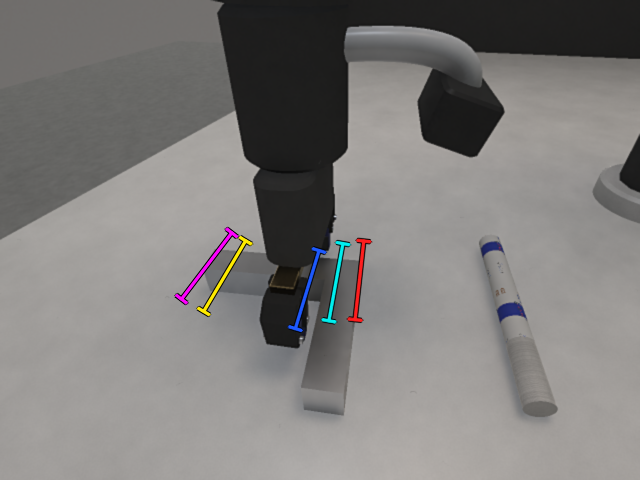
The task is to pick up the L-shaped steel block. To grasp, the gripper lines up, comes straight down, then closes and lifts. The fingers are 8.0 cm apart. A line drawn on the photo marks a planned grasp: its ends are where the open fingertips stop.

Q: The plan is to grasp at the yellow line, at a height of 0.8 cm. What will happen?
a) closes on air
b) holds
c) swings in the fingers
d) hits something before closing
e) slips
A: c
